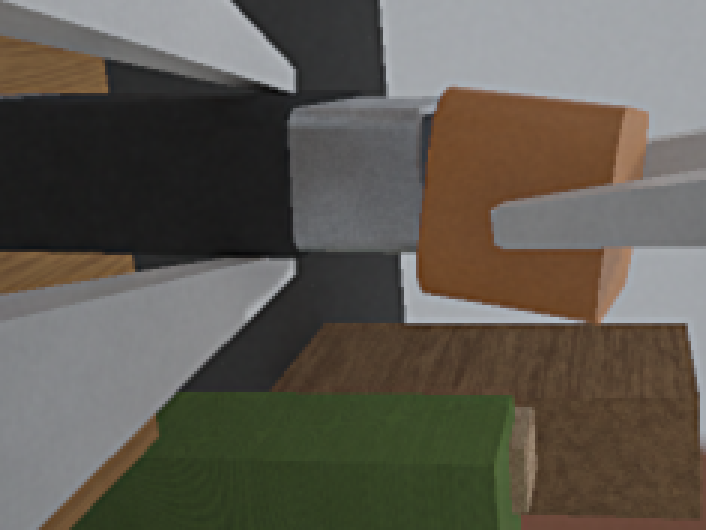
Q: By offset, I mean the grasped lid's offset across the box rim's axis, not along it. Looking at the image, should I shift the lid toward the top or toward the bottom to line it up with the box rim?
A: Shift it toward the top of the image.

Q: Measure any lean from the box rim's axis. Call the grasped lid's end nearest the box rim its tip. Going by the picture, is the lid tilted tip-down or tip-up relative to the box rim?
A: tip-up

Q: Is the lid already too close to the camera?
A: Yes

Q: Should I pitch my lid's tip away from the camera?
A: No.
